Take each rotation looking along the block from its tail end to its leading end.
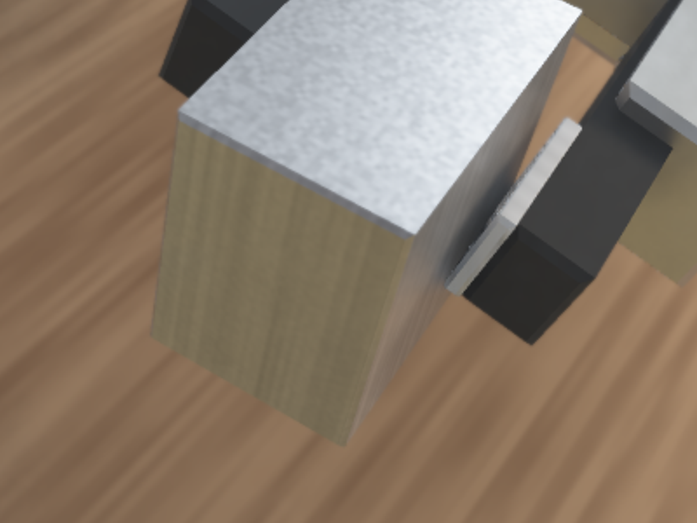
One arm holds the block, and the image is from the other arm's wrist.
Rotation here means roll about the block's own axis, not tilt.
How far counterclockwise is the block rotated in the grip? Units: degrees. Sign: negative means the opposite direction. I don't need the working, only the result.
-12

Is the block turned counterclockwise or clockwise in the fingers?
clockwise
